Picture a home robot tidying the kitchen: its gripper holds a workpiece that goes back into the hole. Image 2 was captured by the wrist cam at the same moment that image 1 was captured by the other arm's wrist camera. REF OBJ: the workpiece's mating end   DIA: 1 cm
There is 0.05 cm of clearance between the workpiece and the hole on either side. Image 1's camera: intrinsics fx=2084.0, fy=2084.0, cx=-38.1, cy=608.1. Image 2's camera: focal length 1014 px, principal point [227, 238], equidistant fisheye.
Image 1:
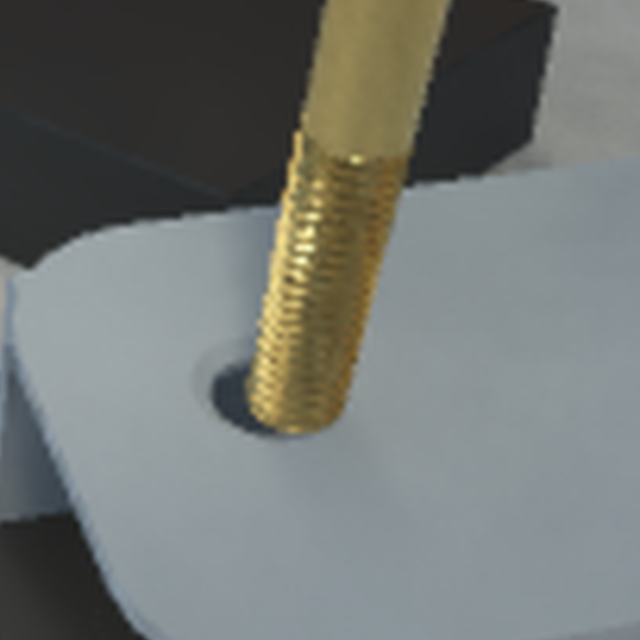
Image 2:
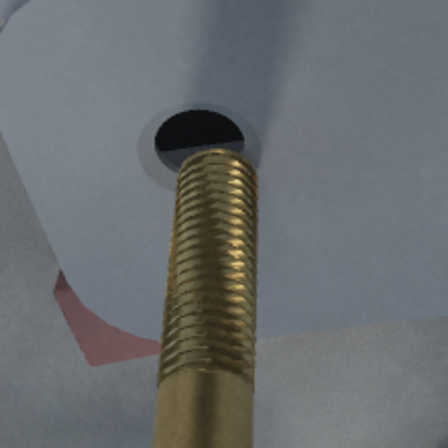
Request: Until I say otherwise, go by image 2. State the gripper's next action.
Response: Shift the workpiece 2.3 mm left and 3.0 mm to the near side. Then slide it straight in.
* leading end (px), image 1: [295, 400]
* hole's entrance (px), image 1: [265, 387]
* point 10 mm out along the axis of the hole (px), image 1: [284, 312]
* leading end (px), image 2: [217, 177]
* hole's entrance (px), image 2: [199, 151]
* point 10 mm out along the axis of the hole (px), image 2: [196, 209]
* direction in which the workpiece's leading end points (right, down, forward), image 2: [0.03, -0.71, 0.71]
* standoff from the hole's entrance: 1.2 mm
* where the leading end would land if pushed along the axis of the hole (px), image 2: [218, 170]
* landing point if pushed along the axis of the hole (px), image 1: [293, 409]
